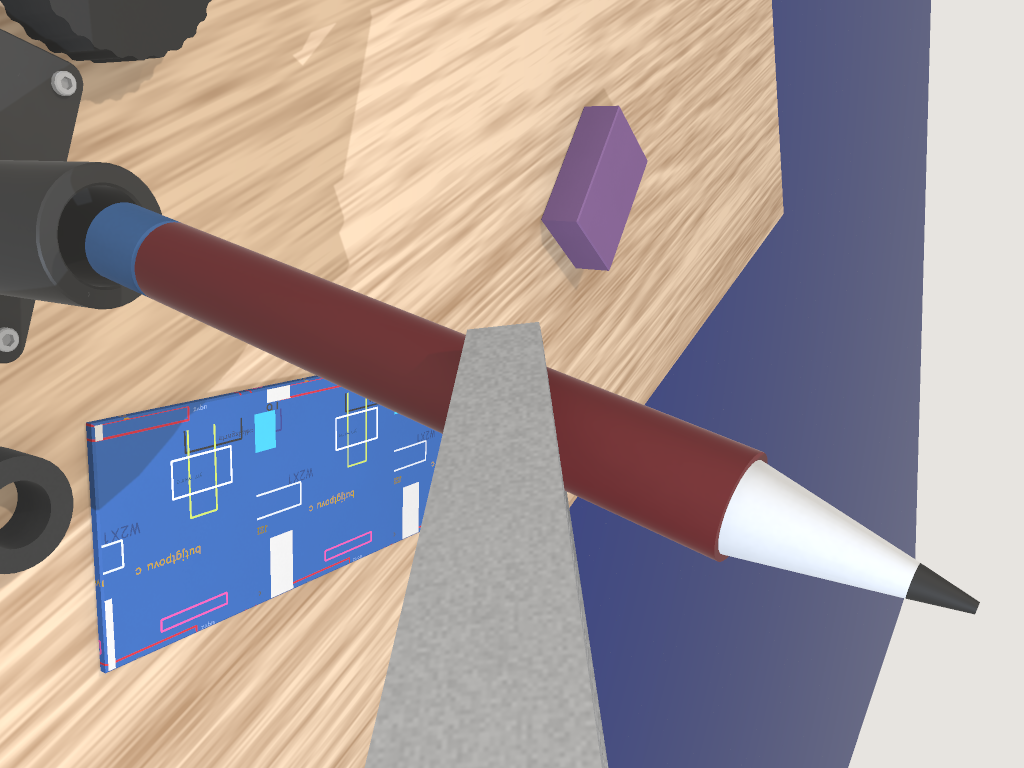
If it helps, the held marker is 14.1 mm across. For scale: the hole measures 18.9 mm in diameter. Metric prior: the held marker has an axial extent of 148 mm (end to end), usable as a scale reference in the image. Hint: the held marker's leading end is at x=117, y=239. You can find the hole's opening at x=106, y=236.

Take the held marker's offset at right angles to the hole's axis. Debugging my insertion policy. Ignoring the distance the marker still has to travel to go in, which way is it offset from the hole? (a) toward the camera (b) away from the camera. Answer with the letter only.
a

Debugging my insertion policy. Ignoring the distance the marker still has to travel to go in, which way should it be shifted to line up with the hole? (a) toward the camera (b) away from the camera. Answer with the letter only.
b

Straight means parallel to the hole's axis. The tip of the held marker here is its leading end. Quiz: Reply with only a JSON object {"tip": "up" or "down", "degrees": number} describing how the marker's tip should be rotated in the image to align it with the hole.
{"tip": "down", "degrees": 12}

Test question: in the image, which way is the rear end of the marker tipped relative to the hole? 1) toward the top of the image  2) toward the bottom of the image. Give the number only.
2

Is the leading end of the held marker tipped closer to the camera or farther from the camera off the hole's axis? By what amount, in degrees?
0°

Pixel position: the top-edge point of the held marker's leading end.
x=123, y=206

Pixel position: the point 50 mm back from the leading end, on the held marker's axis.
x=316, y=325

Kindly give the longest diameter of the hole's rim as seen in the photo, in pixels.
102 px

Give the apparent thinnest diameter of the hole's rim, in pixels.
89 px

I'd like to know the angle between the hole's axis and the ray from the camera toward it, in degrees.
35°

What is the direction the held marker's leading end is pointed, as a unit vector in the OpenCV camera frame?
[-0.81, -0.33, 0.48]

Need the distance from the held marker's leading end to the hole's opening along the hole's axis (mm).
9 mm

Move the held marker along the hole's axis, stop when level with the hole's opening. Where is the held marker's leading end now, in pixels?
x=88, y=237

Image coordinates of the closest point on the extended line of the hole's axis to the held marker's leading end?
x=135, y=239

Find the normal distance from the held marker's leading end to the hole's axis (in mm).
4 mm
